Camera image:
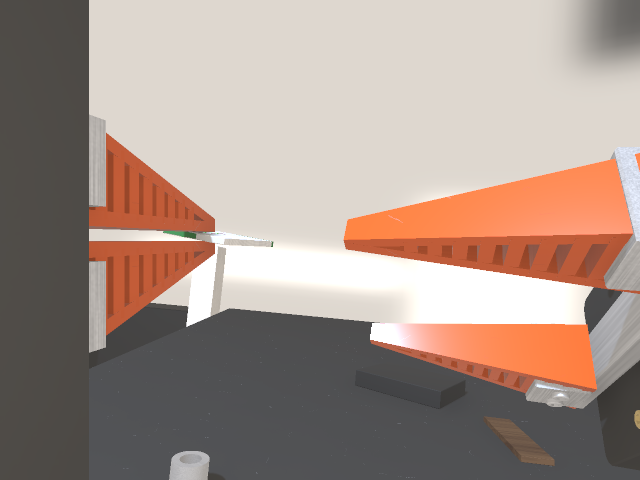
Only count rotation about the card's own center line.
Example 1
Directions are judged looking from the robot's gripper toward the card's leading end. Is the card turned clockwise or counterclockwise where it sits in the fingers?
clockwise
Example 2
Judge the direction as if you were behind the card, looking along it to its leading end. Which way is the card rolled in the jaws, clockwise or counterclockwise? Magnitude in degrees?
9.2 deg clockwise
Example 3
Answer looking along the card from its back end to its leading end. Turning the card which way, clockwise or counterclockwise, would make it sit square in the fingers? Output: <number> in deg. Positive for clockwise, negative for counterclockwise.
-9.2
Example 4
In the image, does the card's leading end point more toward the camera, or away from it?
away
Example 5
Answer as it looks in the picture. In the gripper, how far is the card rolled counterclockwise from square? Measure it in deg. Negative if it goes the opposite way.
-9.2
